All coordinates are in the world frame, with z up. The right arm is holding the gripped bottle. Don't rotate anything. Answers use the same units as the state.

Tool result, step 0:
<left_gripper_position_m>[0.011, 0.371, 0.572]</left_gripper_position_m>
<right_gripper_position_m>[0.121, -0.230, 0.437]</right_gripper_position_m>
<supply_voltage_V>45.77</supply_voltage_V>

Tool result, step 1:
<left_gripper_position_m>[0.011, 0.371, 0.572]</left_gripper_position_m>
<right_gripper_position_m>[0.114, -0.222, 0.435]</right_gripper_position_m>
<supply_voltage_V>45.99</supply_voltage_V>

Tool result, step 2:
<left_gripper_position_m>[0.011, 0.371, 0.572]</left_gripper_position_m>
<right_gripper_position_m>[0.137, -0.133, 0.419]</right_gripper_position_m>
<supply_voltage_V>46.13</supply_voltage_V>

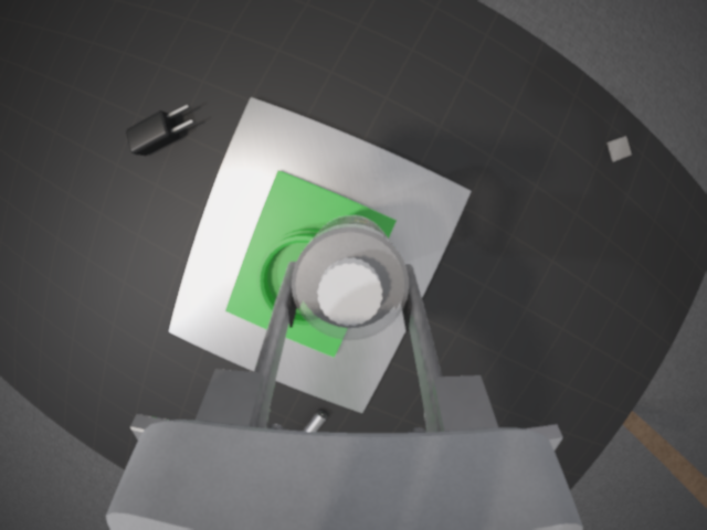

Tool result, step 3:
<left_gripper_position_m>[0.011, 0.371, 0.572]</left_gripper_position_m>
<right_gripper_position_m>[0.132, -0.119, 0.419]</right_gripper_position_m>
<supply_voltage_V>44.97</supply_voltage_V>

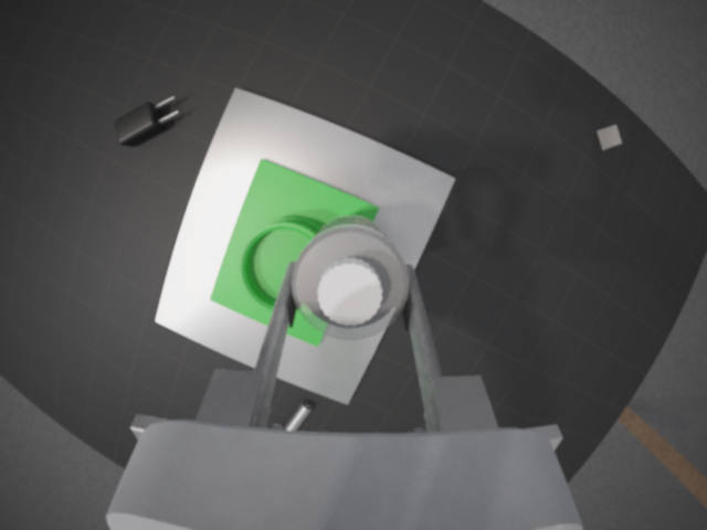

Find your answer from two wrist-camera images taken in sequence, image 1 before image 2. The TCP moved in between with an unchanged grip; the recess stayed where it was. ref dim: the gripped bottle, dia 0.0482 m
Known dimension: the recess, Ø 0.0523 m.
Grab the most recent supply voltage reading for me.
44.97 V
